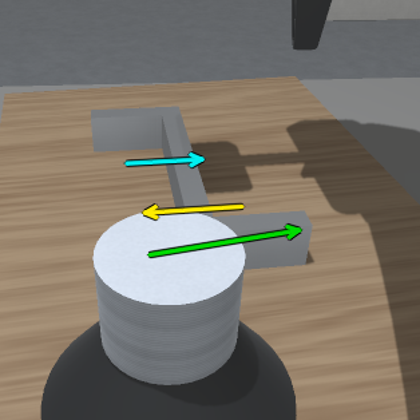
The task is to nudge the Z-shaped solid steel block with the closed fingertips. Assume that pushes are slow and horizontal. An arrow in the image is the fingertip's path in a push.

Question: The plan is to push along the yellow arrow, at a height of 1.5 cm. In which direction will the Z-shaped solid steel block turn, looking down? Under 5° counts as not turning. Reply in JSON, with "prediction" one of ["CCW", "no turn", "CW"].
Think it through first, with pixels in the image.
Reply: The push goes from (241, 206) to (145, 212).
In the image, it goes mostly left.
The center of mass is at (183, 177).
The push's line passes below the center of mass.
Pushing left, below the center of mass, turns it clockwise.
Answer: {"prediction": "CW"}
